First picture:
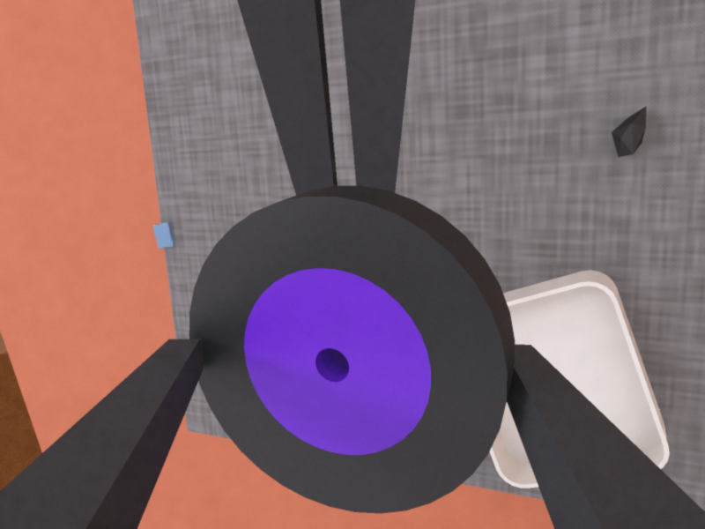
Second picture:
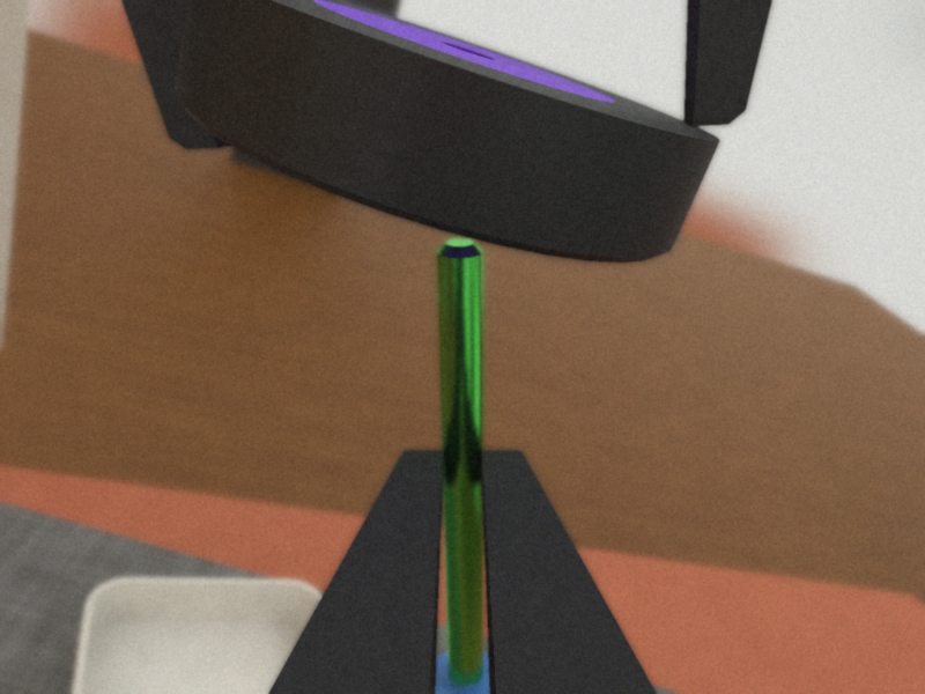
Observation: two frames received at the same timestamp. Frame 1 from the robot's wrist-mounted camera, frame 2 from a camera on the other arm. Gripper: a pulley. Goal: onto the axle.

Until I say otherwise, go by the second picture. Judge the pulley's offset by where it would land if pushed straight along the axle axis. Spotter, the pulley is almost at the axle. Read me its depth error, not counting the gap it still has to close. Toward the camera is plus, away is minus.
+3.0 mm

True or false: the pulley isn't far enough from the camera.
True

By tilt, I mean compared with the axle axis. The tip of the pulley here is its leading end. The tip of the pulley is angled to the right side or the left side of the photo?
It is angled to the left side.

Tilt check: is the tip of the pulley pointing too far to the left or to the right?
left

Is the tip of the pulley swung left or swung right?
It's swung left.

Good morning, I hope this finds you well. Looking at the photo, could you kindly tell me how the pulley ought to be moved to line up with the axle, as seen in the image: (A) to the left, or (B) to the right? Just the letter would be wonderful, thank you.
B

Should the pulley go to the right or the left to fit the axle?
It should go to the right.
